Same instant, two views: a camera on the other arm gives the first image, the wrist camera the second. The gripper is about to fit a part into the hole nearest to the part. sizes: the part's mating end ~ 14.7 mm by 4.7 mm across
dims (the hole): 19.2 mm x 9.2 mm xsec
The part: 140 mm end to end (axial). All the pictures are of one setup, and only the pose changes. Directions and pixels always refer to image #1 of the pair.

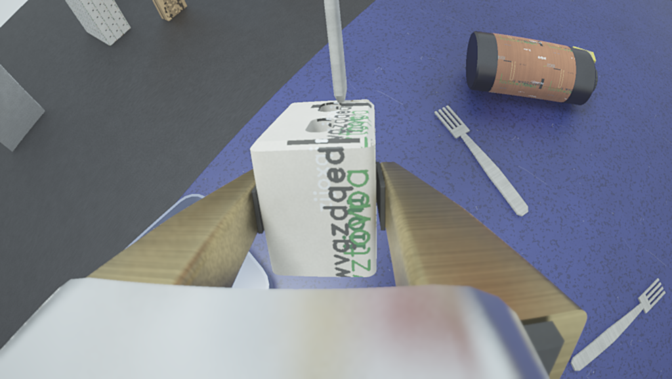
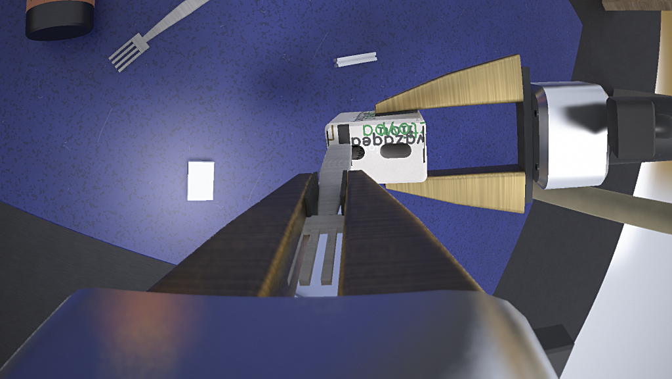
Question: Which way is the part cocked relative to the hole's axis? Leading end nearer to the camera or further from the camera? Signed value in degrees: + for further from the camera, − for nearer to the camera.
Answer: 5.9
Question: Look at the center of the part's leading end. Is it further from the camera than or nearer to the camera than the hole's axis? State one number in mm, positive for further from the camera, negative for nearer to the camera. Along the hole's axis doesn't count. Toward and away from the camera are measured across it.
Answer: 4.6

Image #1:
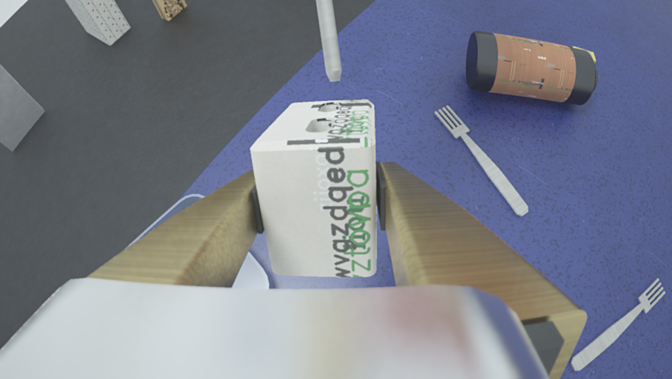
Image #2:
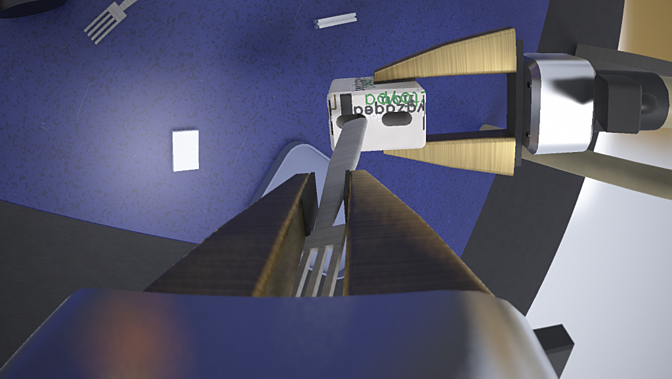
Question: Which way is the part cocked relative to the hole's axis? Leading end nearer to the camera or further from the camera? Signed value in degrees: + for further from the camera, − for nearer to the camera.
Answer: -7.9
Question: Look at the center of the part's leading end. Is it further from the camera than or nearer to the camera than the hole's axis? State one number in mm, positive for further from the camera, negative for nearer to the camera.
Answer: -3.4
